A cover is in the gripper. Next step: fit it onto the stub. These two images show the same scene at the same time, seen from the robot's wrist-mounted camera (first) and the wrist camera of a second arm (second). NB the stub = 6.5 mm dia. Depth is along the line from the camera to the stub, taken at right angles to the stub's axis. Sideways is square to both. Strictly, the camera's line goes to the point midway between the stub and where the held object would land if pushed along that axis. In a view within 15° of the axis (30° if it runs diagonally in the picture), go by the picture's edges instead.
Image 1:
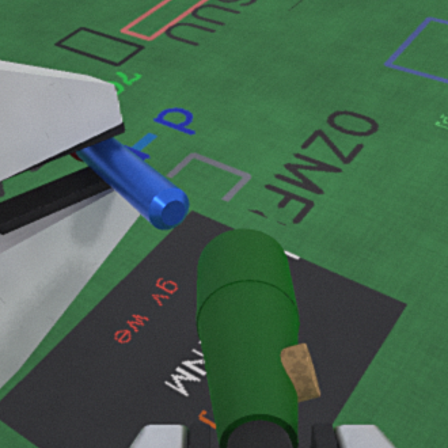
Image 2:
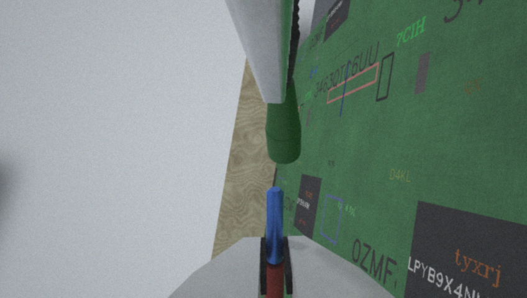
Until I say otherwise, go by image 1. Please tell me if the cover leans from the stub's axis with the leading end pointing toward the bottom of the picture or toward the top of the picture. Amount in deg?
up, 21°
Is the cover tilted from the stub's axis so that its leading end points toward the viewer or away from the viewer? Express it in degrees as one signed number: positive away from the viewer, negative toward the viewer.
21
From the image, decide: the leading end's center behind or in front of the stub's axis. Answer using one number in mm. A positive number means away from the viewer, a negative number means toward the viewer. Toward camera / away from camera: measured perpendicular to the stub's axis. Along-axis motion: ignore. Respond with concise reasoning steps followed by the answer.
Image 1: leading end at (242,268), stub at (173,212)
Image 2: leading end at (284,151), stub at (275,189)
Let g be the gap along the axis, d the offset away from image 1's camera, and s the offset downward in image 1
s ≈ -0.4 mm
In image 1 it looks 11.5 mm out along the axis: 0.59 g + 0.81 d = 11.5
In image 2 it looks 13.3 mm out along the axis: 0.87 g + 0.29 d - 0.39 s = 13.3
Solving: g = 13.7 mm, d = 4.2 mm
Answer: 4.2
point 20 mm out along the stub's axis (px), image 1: (249,277)
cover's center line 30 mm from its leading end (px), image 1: (257,434)
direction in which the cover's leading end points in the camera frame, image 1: [0.00, -0.39, 0.92]
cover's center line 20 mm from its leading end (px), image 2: (282,111)
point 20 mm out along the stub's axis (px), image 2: (275,137)
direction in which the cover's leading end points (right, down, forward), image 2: [0.08, 0.63, 0.77]
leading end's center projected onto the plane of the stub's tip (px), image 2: (283,185)
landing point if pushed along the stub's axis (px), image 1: (192,225)
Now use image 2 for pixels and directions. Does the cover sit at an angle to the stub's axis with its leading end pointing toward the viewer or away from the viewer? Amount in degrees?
away, 29°
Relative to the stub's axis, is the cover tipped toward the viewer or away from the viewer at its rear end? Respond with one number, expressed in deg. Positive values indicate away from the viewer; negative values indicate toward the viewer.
-29
